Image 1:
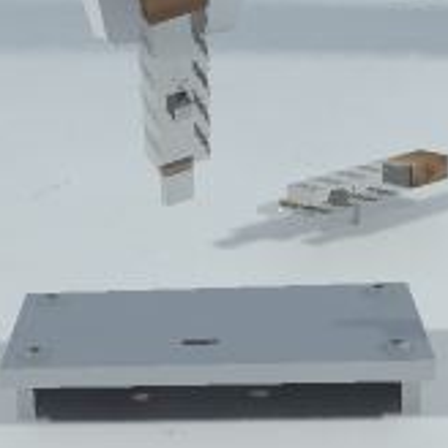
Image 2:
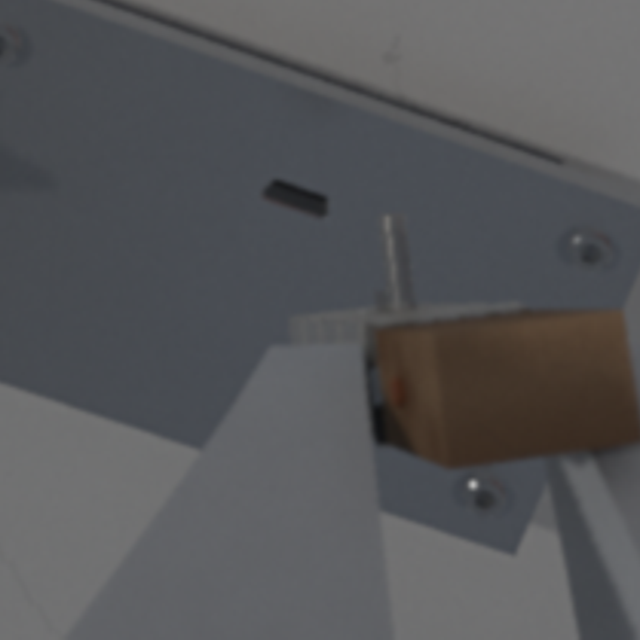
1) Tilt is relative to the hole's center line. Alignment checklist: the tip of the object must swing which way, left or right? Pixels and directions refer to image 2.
right

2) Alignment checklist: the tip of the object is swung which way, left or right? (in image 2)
left

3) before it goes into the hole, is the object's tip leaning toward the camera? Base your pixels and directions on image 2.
no

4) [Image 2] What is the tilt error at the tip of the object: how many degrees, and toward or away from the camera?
30° away from the camera

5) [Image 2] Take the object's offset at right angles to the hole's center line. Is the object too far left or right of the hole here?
right

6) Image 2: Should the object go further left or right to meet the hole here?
left

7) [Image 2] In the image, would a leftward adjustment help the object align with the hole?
Yes

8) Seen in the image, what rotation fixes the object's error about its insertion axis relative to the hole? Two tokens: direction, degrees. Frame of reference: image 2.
clockwise 24
